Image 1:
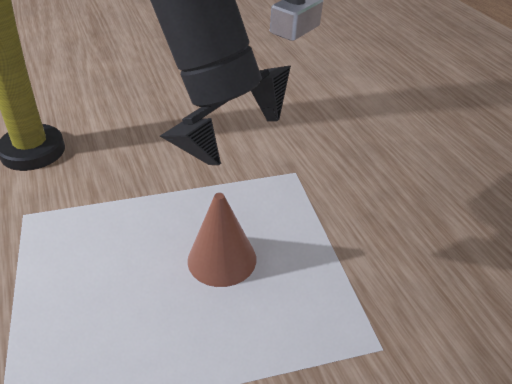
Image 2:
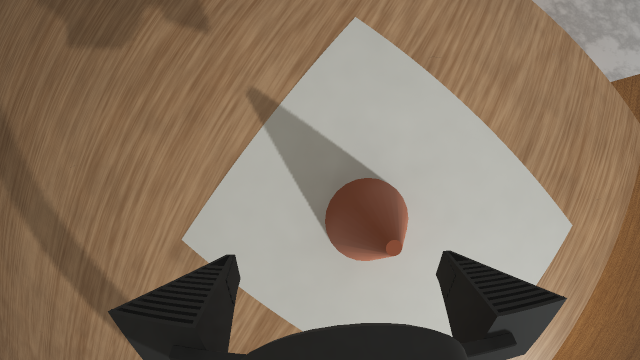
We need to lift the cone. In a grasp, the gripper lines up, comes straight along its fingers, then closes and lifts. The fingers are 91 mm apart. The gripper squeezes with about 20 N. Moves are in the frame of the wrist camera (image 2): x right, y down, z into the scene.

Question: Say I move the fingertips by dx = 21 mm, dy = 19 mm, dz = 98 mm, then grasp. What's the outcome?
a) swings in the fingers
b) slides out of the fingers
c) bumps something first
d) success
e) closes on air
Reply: b
